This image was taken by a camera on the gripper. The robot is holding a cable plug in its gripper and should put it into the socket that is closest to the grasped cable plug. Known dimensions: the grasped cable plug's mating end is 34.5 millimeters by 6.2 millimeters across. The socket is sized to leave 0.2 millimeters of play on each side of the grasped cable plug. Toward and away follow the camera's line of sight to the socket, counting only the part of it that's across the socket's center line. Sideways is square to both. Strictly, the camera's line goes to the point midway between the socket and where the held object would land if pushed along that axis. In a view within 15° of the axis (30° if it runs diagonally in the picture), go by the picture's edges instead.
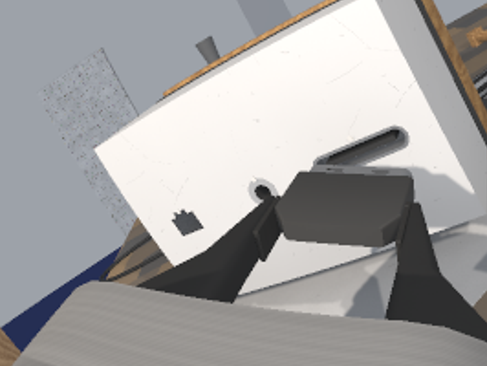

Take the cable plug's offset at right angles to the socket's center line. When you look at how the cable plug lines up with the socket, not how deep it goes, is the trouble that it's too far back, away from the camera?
Yes
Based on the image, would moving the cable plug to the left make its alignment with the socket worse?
No
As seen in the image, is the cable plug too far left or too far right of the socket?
Too far right
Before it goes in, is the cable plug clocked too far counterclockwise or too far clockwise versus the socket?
clockwise
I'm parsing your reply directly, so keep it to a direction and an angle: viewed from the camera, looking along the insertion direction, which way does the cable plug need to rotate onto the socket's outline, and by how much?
counterclockwise 24°
